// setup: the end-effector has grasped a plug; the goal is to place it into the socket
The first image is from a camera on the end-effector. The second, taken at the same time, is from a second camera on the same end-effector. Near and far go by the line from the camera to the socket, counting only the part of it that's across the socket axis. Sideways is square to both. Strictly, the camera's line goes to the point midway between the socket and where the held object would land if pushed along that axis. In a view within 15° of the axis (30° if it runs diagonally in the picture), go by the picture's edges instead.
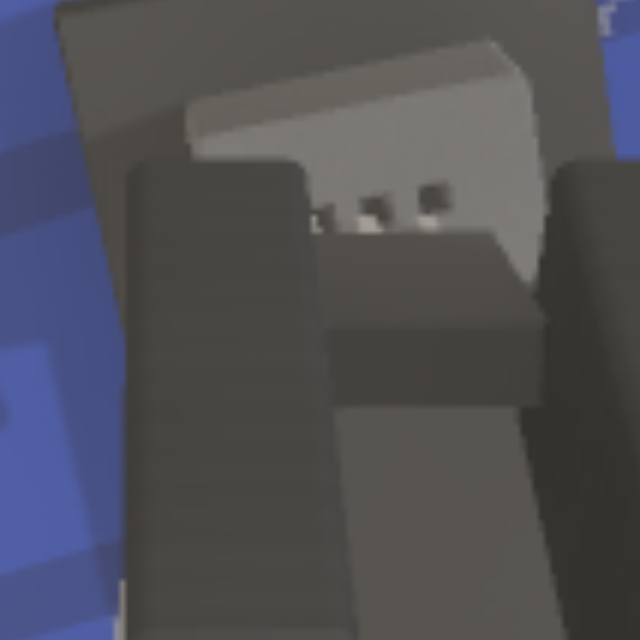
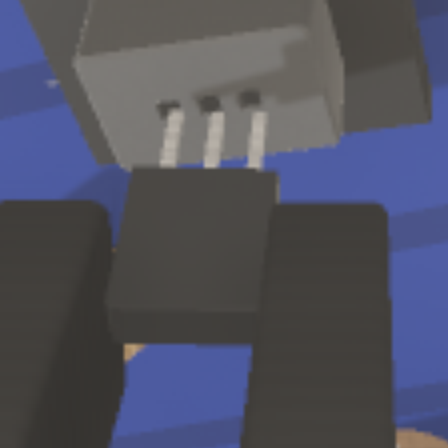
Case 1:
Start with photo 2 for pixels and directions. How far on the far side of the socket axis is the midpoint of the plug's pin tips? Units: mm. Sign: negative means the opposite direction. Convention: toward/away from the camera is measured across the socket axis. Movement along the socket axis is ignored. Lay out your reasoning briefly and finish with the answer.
Photo 2: tip at [218, 115], socket at [209, 105]
Photo 1: tip at [364, 223], socket at [376, 211]
Let g be the gap along the axis, d the offset away from photo 2's camera, and s the offset to the right in photo 2
s ≈ 0.9 mm
In photo 2 it looks 0.7 mm out along the axis: 0.67 g + 0.75 d = 0.7
In photo 1 it looks 0.3 mm out along the axis: 0.33 g - 0.75 d - 0.57 s = 0.3
Solving: g = 1.5 mm, d = -0.4 mm
Answer: -0.4
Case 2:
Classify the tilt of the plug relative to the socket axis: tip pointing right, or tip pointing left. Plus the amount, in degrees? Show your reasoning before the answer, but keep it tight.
Tip at [218, 115]
20 mm back along its center line: [191, 295]
If it were straight, that would be at [191, 295]
The difference has a component of 0.0 px right
At about 13.55 px/mm, that's 0.0 / 13.55 = 0.0 mm
Its rear end leans asin(0.0 / 20) = 0° that way
Answer: 0°
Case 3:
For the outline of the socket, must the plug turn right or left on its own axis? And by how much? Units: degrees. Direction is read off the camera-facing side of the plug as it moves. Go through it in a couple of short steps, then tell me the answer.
Across its tip, its midline runs from [170, 114] to [266, 117]
Matched to the socket, that would run from [172, 122] to [265, 109]
So it's rolled about 12° right
Answer: 12° left
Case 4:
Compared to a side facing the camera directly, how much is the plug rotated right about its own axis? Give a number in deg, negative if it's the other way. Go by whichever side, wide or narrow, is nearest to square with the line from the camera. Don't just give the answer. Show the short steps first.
Across its tip, its midline runs from [170, 114] to [266, 117]
Square to the camera, that would run from [170, 108] to [266, 123]
So it's rolled about 11° left
Answer: -11
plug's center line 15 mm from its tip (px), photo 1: [402, 310]
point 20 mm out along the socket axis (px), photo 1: [431, 328]
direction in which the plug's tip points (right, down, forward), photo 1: [-0.03, -0.35, 0.93]
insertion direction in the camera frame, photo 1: [-0.03, -0.35, 0.93]
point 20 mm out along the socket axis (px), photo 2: [182, 282]
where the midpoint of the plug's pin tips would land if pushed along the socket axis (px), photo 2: [220, 103]
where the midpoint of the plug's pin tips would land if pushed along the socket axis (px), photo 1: [361, 216]
